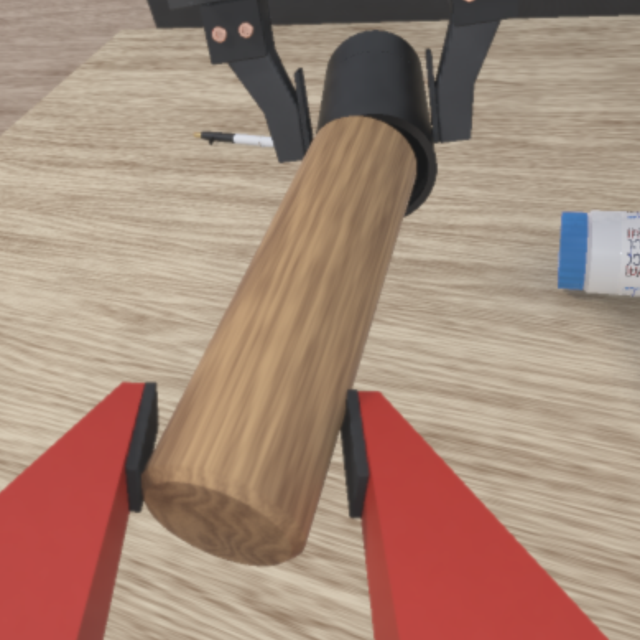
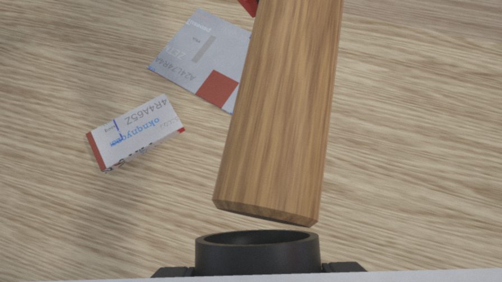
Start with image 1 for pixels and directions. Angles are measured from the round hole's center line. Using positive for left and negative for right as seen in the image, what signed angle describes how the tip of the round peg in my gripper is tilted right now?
-12°
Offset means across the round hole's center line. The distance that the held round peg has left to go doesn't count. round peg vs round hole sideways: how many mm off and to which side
3 mm, left
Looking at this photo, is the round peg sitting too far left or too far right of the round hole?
It's sitting too far left.
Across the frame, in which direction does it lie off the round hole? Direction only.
left
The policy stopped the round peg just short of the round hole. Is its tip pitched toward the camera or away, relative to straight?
Its tip is pitched toward the camera.
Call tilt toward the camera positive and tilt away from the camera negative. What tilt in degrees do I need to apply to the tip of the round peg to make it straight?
-7°
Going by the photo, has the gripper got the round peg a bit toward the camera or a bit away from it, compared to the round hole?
A bit toward the camera, 7 mm.
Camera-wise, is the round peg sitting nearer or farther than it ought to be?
nearer
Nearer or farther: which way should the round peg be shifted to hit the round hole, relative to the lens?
Farther
